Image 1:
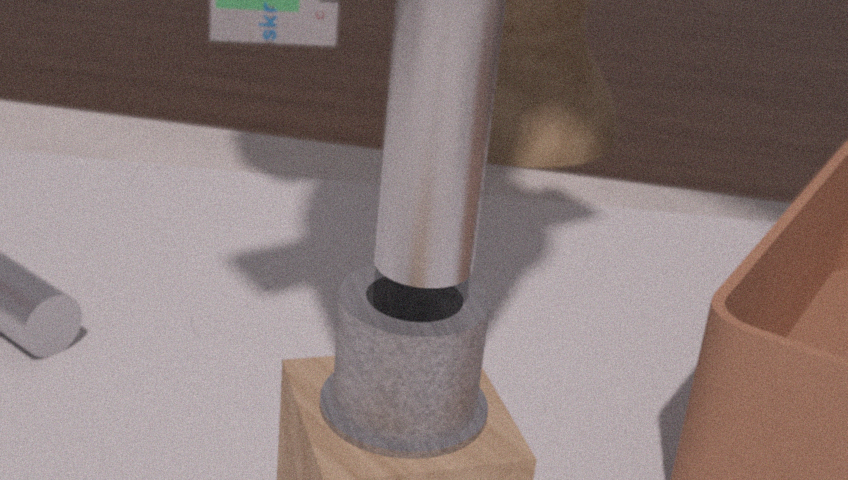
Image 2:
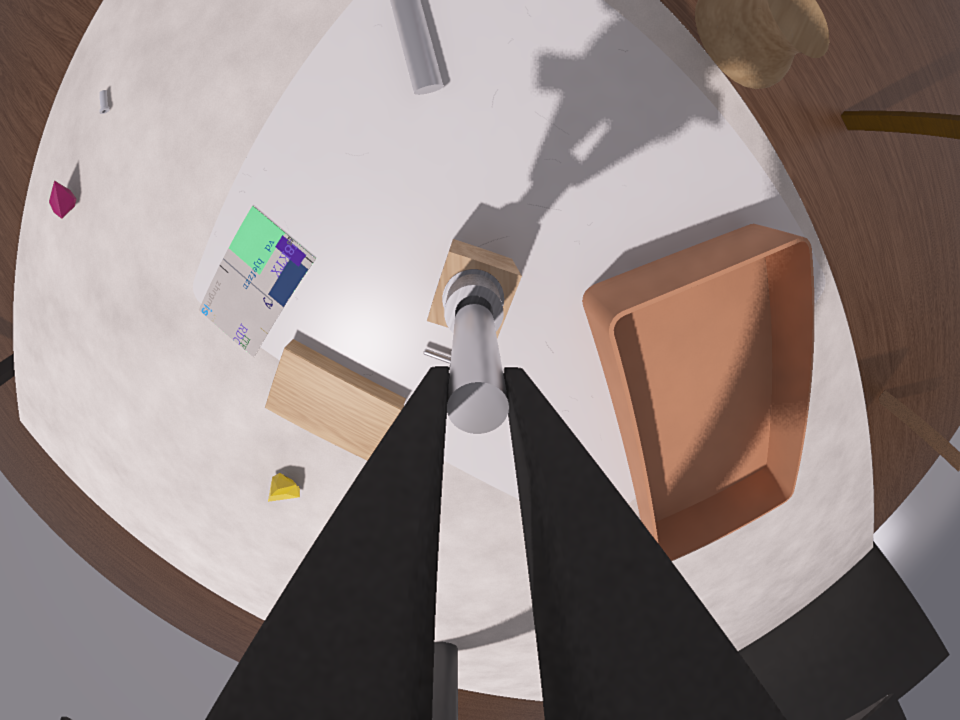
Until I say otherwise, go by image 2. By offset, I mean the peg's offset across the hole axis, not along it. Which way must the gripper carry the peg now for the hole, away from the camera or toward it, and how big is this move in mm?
Toward the camera, 1.4 mm.
